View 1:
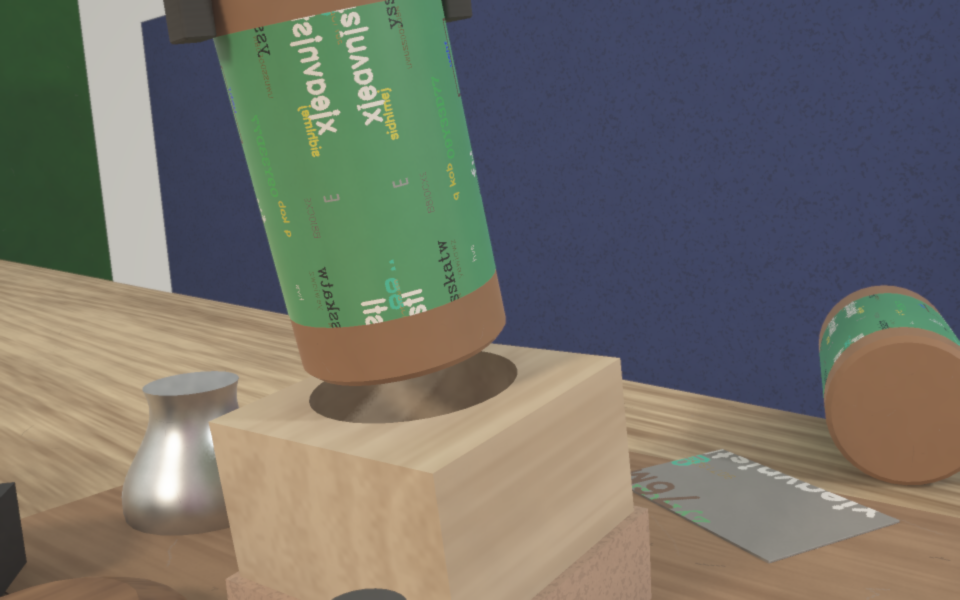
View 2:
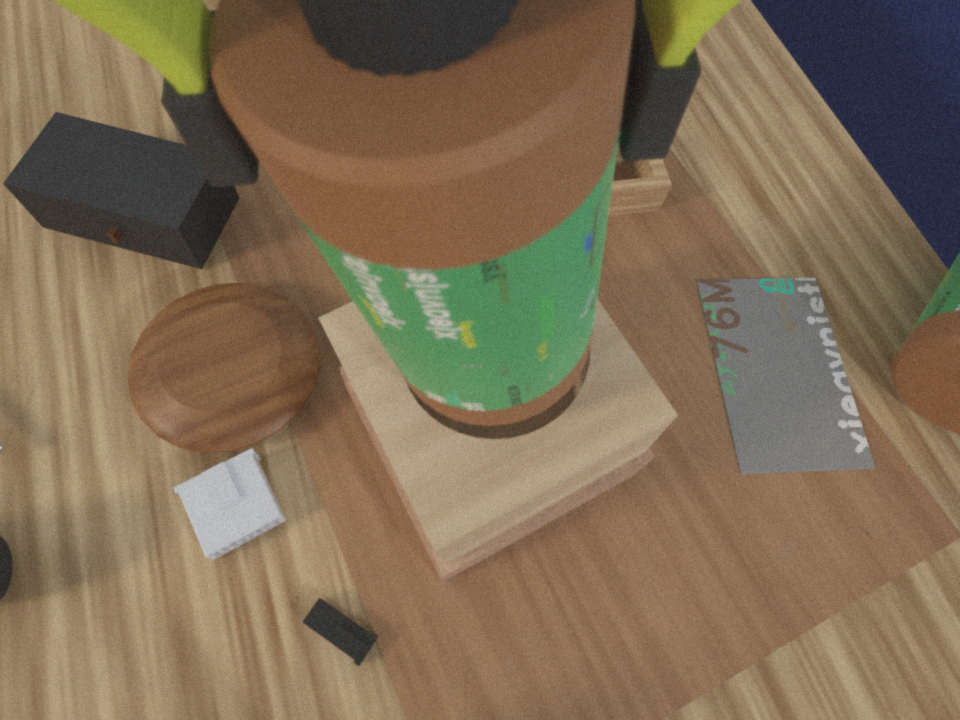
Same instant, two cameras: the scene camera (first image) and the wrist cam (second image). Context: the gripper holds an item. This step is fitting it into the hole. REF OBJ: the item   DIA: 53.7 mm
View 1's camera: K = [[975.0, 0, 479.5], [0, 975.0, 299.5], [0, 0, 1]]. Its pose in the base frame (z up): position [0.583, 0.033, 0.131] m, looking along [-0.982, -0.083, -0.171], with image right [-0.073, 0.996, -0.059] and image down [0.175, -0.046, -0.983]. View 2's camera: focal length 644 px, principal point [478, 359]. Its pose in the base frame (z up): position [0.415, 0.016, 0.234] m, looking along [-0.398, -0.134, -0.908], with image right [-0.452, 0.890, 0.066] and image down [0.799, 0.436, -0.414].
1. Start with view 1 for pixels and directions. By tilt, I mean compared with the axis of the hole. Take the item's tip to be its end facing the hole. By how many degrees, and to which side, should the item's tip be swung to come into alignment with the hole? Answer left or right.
5 degrees, left

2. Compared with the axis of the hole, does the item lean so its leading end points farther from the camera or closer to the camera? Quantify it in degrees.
farther, 2°

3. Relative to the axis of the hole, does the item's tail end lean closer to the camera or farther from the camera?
closer
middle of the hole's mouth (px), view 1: [413, 382]
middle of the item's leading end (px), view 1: [406, 345]
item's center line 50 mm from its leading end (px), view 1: [361, 157]
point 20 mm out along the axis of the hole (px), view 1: [402, 310]
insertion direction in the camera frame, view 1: [0.12, 0.96, 0.25]
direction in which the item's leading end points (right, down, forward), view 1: [0.20, 0.94, 0.29]
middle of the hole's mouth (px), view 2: [494, 346]
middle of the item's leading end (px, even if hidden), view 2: [492, 332]
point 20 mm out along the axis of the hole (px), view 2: [494, 316]
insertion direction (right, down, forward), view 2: [0.02, 0.37, 0.93]
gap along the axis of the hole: 11 mm
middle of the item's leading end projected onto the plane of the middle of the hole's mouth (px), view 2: [492, 347]
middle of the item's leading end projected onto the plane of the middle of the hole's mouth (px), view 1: [411, 383]
